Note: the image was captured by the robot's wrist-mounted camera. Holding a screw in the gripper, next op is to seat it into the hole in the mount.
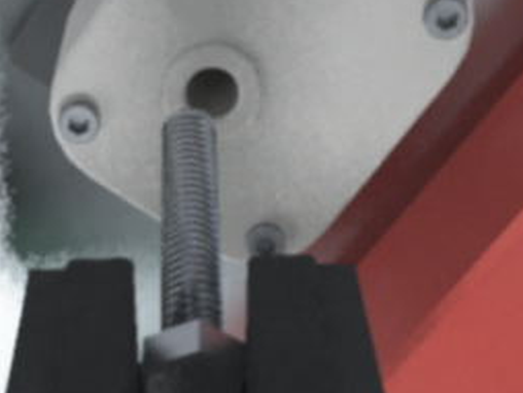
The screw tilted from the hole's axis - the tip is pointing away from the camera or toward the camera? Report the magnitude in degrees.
toward, 17 degrees
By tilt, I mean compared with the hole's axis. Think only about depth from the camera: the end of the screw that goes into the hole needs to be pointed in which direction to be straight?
Away from the camera
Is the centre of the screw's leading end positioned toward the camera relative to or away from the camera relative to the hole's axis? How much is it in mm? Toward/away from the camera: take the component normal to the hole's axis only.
toward, 0.3 mm
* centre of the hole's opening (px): (212, 94)
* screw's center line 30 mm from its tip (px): (191, 319)
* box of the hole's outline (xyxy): [184, 68, 239, 120]
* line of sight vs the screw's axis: 36 degrees
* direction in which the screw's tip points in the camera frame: [0.03, -0.70, 0.72]
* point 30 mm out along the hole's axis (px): (221, 189)
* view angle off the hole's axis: 18 degrees
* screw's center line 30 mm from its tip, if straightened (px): (193, 240)
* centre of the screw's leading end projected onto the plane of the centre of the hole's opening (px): (186, 94)
